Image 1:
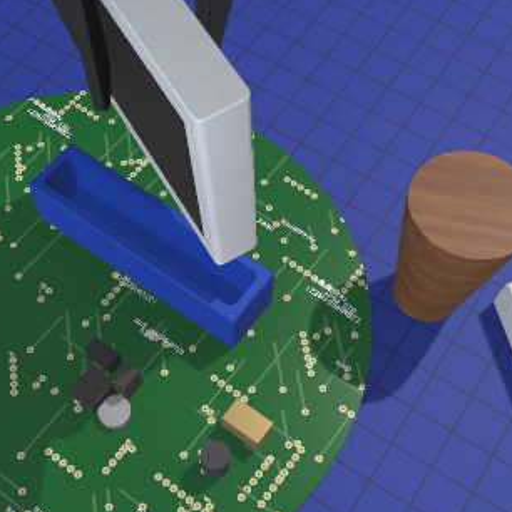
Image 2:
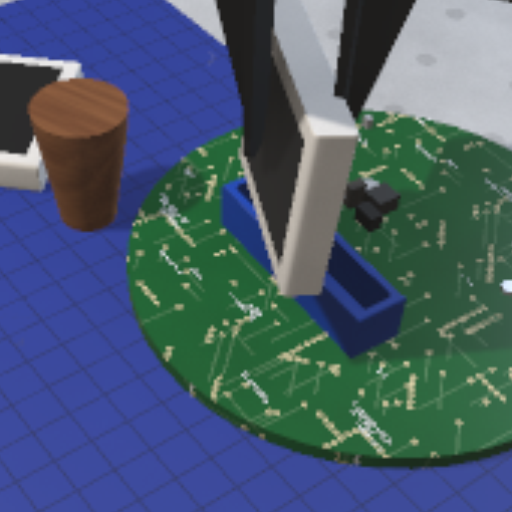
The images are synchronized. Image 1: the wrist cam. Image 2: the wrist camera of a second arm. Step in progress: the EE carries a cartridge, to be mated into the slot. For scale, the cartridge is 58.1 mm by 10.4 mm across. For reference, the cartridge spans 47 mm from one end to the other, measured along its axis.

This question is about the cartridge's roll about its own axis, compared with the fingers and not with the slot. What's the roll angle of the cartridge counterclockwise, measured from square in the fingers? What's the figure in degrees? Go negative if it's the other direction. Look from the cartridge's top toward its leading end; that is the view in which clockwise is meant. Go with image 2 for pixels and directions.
30
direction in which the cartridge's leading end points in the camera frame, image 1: [0.05, 0.32, 0.95]
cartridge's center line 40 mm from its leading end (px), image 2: [302, 86]
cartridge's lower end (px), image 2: [277, 219]
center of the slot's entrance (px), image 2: [310, 238]
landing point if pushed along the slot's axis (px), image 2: [274, 254]
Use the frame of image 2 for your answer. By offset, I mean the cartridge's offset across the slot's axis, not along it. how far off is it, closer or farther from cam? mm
closer, 8 mm
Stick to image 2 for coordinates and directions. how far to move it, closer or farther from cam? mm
farther, 8 mm
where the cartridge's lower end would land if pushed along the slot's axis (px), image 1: [179, 194]
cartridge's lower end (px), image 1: [175, 161]
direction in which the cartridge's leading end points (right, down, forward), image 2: [-0.10, 0.66, 0.75]
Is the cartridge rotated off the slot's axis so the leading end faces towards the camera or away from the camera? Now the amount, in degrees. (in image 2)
towards, 2°
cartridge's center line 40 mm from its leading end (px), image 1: [146, 21]
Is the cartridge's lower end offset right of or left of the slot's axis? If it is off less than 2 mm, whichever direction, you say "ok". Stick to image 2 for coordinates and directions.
left
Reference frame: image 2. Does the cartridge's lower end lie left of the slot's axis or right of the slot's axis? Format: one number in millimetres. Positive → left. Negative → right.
9
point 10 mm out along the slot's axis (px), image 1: [143, 201]
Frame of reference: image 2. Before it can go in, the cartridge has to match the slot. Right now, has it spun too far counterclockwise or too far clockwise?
clockwise
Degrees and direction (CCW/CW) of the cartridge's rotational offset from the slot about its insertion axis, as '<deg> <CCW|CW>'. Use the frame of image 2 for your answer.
23 CW
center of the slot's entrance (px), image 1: [147, 226]
